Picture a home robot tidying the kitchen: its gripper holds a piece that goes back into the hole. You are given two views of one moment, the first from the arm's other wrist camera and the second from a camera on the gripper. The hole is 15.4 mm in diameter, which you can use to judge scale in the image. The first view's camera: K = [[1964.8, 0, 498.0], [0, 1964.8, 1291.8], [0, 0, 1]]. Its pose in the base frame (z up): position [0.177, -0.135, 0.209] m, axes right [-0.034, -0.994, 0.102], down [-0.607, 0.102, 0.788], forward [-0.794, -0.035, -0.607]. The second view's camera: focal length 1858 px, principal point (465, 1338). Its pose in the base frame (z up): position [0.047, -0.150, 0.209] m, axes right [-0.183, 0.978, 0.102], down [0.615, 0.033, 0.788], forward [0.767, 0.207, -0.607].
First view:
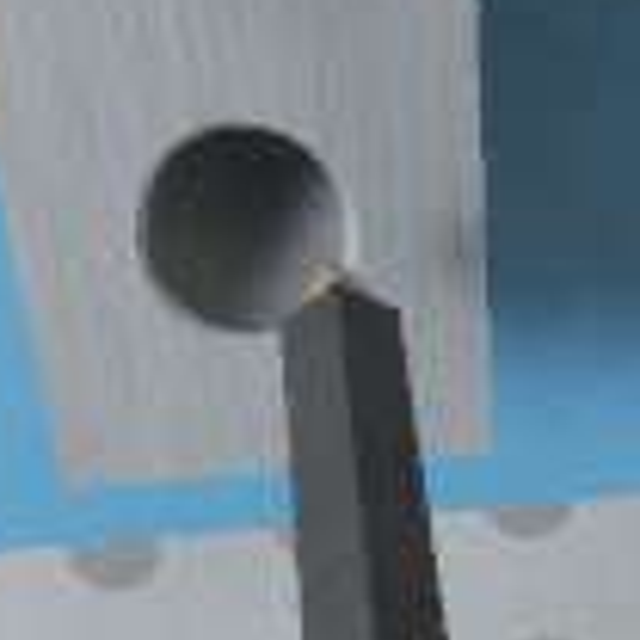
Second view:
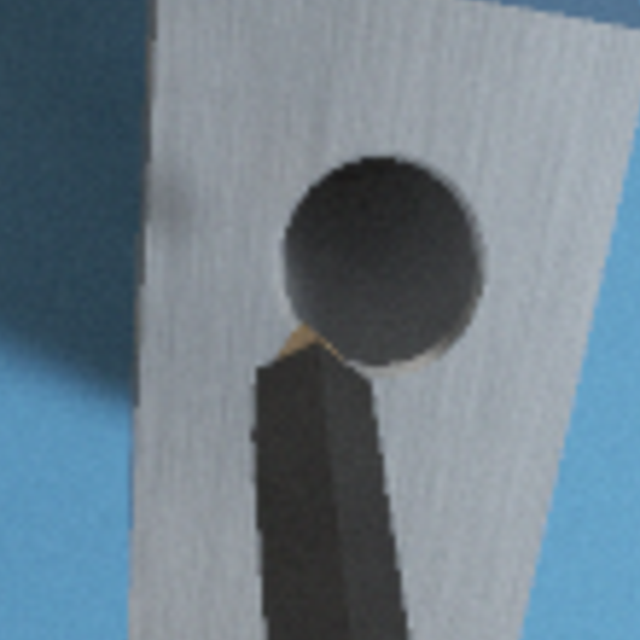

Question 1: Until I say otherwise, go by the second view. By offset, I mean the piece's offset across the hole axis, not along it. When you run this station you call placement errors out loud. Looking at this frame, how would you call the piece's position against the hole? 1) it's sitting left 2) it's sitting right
1

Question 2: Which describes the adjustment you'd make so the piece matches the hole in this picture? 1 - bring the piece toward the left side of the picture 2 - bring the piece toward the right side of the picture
2

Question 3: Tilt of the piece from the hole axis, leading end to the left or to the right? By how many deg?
0°
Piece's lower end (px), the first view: (334, 266)
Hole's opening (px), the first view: (247, 238)
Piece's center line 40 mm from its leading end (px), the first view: (369, 580)
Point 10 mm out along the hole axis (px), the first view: (250, 301)
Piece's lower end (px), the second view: (302, 330)
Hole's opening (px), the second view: (379, 269)
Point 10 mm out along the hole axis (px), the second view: (389, 328)
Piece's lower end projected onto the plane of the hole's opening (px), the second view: (296, 277)
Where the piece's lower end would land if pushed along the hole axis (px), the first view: (328, 210)
